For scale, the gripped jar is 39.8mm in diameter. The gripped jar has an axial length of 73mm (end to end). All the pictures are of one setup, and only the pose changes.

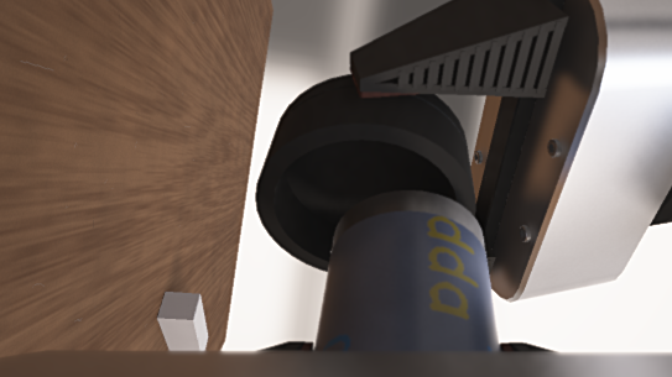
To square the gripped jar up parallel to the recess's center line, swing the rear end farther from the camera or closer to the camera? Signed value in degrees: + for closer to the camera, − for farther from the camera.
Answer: -1
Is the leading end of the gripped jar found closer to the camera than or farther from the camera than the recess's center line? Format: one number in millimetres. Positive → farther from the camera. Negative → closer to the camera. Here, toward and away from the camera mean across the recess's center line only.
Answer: 5.9
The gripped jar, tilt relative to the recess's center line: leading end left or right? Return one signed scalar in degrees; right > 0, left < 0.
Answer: 1
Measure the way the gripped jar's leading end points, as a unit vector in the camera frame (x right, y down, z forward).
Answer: [0.00, -0.61, 0.79]

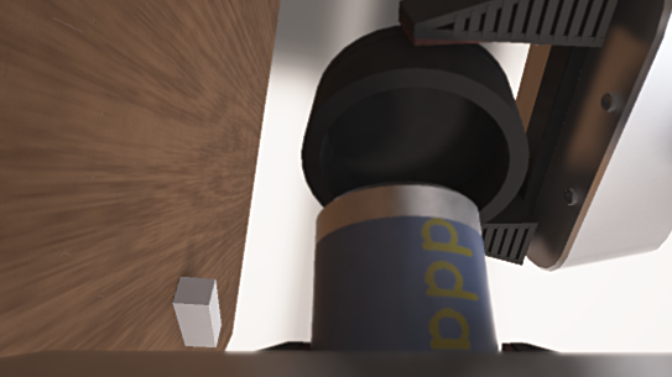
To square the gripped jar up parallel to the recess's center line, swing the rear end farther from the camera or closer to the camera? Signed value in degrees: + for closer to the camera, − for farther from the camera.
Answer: 19
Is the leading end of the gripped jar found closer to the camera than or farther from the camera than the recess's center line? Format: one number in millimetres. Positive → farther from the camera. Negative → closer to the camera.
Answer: 6.0
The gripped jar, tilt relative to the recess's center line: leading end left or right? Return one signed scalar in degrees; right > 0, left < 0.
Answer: -4
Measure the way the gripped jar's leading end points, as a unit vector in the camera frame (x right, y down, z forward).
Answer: [-0.07, -0.85, 0.52]

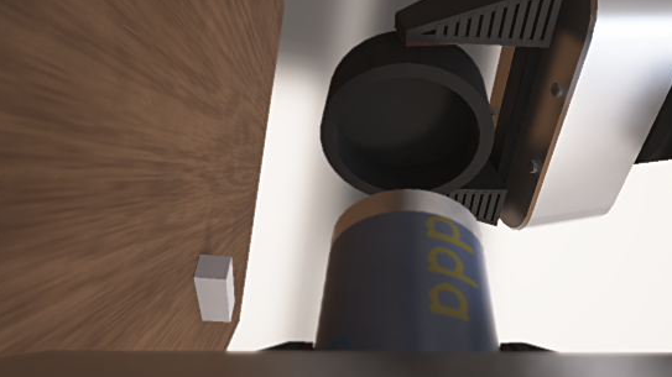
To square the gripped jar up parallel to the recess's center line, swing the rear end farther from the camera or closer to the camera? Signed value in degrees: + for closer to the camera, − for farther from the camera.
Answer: 0
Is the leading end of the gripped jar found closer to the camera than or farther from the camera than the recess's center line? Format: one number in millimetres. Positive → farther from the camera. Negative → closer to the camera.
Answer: 0.0
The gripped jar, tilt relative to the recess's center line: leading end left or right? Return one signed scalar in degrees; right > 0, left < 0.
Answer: 0
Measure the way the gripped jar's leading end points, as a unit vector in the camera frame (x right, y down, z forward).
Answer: [-0.01, -0.63, 0.78]

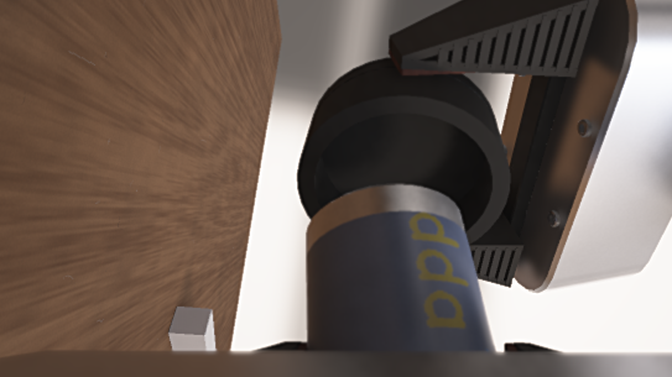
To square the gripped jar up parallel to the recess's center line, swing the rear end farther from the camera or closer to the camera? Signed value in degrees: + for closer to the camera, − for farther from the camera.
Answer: 14
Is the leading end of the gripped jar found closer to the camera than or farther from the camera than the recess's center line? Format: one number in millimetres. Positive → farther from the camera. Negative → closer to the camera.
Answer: 2.6
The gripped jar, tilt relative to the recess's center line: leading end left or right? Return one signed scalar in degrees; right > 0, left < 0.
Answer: -9
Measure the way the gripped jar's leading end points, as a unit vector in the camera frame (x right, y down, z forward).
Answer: [-0.15, -0.75, 0.65]

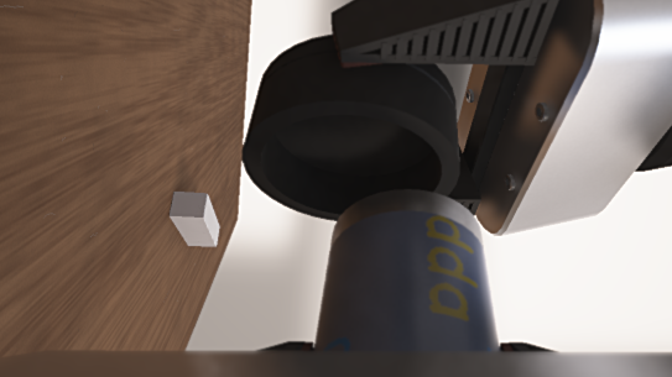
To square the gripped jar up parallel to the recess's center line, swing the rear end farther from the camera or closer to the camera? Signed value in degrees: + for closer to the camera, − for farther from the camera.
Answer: -15
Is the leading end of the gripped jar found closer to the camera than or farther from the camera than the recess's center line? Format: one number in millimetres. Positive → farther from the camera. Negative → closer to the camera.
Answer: 7.2
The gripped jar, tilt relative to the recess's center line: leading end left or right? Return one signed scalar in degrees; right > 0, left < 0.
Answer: 0
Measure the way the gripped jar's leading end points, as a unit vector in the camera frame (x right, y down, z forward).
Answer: [-0.01, -0.63, 0.78]
